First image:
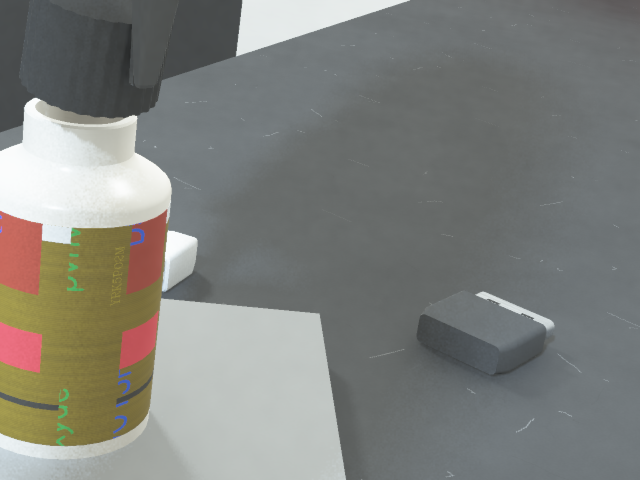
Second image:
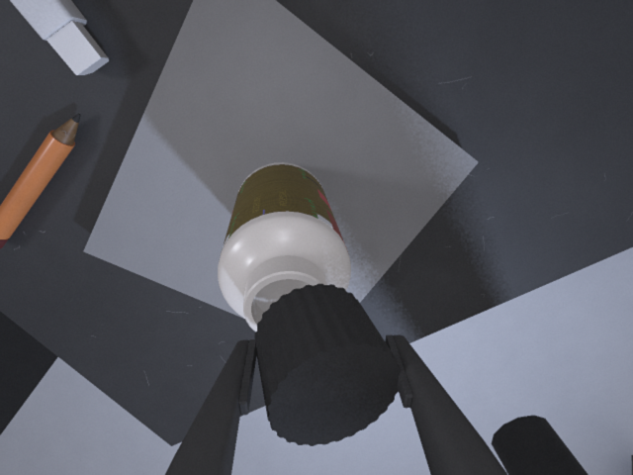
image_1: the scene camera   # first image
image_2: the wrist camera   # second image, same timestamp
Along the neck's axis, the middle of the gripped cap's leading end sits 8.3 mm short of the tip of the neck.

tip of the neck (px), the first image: [81, 109]
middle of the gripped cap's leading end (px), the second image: [311, 330]
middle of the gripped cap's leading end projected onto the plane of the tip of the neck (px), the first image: [87, 118]
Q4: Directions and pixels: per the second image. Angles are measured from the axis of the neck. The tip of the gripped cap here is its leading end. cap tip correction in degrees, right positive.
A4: 10
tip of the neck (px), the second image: [287, 309]
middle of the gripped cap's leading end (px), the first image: [89, 85]
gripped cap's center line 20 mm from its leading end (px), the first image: [102, 8]
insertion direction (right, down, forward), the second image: [-0.11, -0.45, 0.88]
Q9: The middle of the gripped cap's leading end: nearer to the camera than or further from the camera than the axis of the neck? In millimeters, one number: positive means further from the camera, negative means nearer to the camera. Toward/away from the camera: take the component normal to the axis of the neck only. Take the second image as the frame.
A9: 2
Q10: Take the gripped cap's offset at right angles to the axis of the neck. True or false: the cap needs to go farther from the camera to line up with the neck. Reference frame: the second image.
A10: False
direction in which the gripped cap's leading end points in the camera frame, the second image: [-0.28, -0.43, 0.86]
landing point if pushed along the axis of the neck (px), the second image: [308, 312]
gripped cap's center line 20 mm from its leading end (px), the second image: [332, 385]
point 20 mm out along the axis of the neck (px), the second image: [290, 358]
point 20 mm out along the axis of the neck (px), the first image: [87, 30]
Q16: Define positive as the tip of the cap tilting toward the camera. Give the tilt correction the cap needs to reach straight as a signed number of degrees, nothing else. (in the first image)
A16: 8
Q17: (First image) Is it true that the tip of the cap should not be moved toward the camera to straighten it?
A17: No
